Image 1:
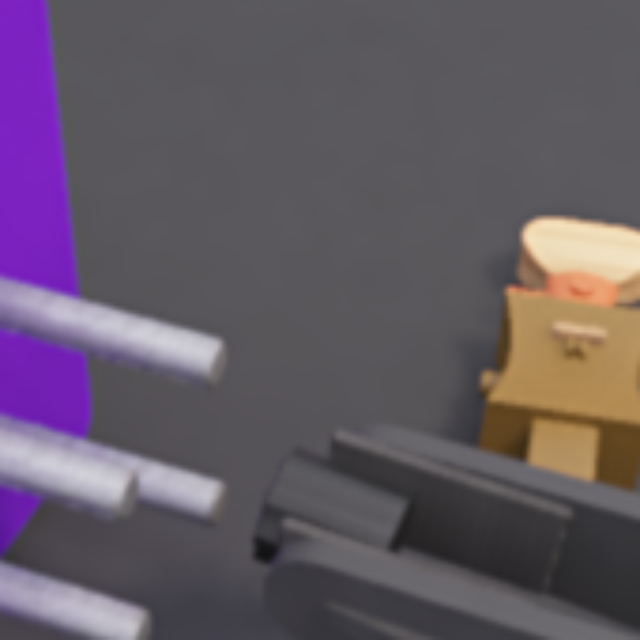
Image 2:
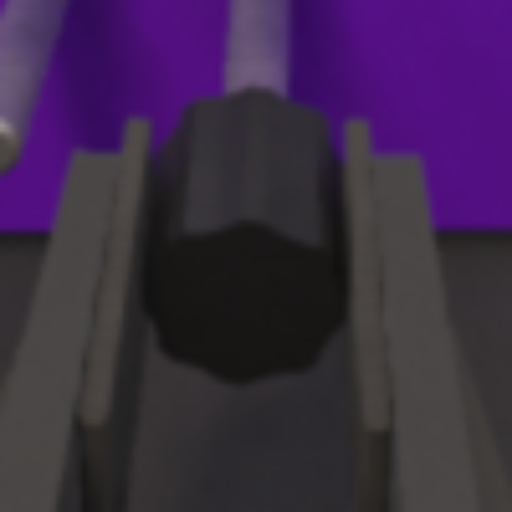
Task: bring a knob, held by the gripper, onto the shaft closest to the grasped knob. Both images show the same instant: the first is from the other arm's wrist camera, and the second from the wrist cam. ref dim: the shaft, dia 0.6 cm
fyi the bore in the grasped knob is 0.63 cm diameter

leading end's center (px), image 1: (275, 503)
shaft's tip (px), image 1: (221, 506)
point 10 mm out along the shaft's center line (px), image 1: (291, 527)
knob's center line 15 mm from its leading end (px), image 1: (382, 545)
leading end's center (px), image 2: (250, 161)
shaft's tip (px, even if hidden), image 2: (253, 149)
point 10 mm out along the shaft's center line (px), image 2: (250, 214)
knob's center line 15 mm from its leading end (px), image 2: (244, 290)
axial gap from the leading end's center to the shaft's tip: 7.7 mm
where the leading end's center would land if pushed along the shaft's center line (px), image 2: (252, 113)
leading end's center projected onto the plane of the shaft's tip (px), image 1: (220, 486)

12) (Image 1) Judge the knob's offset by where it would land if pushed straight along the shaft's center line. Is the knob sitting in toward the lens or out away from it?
in

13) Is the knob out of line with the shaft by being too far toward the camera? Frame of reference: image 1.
Yes

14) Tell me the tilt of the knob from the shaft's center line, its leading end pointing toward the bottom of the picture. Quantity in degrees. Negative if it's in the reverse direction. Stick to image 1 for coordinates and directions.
-4

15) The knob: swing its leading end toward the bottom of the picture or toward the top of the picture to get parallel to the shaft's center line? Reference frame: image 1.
down

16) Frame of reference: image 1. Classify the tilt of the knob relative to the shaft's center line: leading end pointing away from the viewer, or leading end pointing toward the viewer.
toward

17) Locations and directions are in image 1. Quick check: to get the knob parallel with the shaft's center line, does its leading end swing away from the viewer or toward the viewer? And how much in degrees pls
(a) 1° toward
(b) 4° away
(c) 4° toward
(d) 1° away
b

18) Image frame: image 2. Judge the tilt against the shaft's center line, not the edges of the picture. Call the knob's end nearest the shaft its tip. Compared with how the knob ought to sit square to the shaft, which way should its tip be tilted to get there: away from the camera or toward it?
Away from the camera

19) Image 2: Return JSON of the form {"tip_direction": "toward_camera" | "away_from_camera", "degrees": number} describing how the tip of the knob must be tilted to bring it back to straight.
{"tip_direction": "away_from_camera", "degrees": 6}
